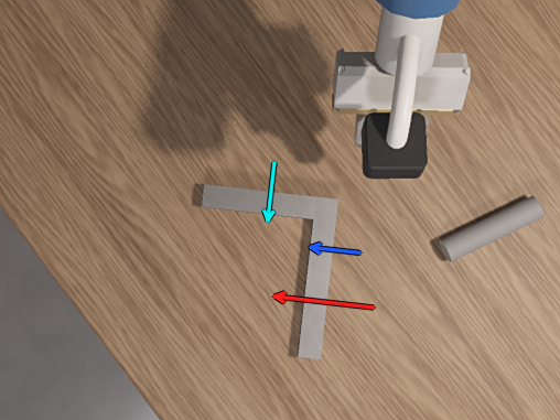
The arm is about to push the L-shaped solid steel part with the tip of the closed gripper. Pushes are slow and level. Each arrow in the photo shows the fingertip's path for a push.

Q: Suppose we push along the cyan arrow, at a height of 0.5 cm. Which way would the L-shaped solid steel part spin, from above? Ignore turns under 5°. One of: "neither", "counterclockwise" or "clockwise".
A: counterclockwise

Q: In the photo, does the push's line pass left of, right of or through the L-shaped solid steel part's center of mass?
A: Left of it

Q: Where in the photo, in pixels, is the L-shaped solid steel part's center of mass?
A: [293, 246]

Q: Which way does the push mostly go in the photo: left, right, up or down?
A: down

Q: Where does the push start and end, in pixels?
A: From [274, 162] to [267, 220]
